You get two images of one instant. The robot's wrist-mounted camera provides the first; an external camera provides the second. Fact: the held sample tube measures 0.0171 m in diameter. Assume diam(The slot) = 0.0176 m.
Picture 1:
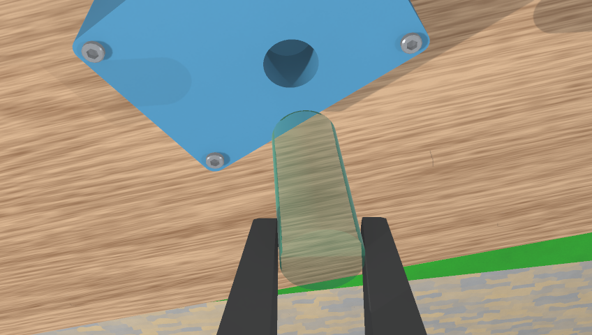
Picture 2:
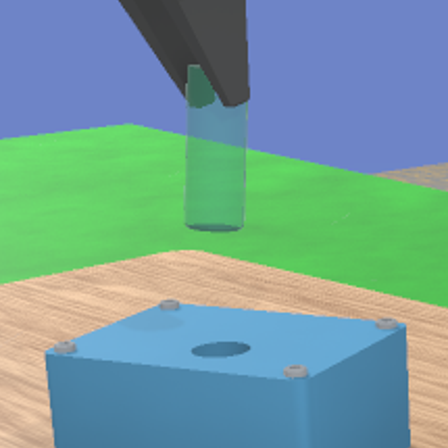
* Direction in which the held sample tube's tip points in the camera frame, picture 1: [-0.07, -0.60, 0.80]
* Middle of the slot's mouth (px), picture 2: (220, 349)
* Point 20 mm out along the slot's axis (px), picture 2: (216, 282)
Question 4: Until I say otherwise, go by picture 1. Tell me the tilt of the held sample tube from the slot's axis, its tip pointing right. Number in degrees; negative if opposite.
-0.8
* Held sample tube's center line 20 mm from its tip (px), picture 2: (215, 156)
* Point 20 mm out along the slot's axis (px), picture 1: (295, 101)
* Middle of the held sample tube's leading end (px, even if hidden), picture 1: (303, 136)
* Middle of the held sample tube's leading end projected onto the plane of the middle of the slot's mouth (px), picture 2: (223, 350)
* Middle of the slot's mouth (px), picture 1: (291, 64)
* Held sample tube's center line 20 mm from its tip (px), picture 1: (310, 183)
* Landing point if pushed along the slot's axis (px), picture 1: (294, 63)
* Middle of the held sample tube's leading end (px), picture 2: (214, 227)
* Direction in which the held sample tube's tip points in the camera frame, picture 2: [-0.05, 0.96, 0.29]
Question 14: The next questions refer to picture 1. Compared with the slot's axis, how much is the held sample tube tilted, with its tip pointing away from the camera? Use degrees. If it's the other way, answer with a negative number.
5.9
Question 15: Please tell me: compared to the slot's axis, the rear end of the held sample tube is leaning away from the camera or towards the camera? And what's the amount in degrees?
5.9 deg towards
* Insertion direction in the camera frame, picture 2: [0.04, 0.94, 0.34]
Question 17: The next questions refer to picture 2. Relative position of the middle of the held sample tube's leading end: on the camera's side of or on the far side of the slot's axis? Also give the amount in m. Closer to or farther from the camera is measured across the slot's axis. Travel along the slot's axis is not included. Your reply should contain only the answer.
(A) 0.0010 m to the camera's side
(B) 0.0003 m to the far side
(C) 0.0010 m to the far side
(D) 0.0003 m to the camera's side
A
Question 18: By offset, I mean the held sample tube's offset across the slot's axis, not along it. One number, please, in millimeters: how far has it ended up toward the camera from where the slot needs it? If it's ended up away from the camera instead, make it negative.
+1.0 mm
